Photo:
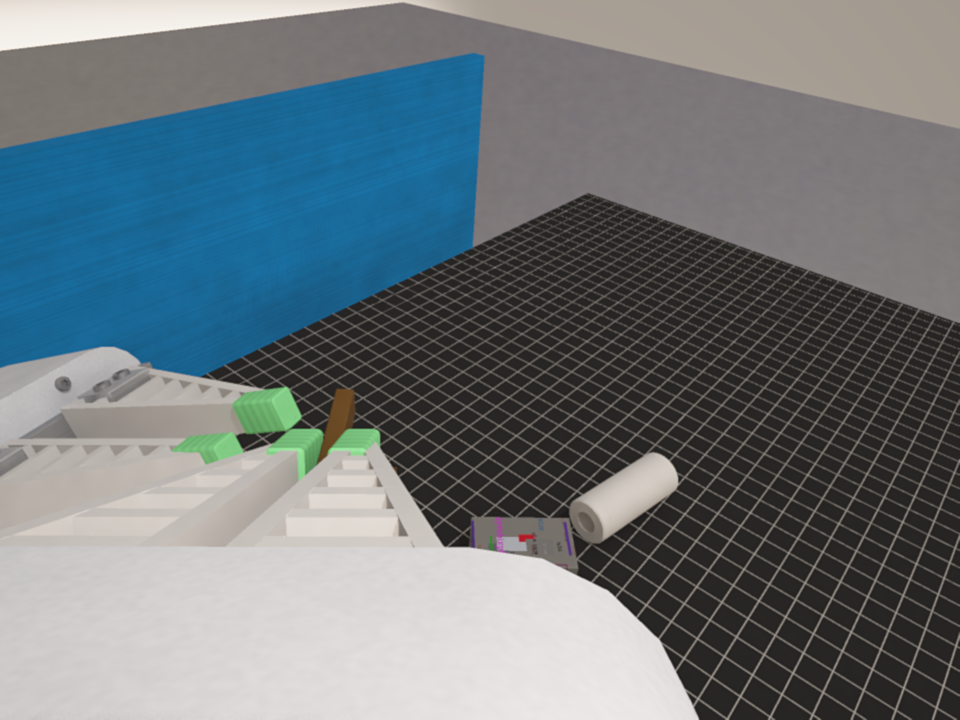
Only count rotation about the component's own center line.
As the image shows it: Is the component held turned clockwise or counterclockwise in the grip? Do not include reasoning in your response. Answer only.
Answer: clockwise

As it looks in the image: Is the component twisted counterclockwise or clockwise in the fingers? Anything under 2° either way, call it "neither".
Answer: clockwise
